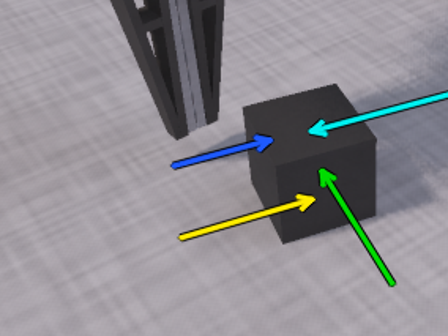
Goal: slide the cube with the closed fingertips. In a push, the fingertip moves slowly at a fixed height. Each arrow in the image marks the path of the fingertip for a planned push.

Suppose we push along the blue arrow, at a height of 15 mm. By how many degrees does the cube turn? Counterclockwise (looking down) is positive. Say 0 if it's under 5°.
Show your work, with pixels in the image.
The push goes from (174, 165) to (269, 140).
In the image, it goes mostly right.
The center of mass is at (310, 162). Projected to the push's height, it's at (308, 144).
The push's line passes above the center of mass.
Pushing right, above the center of mass, turns it clockwise.
Answer: -22
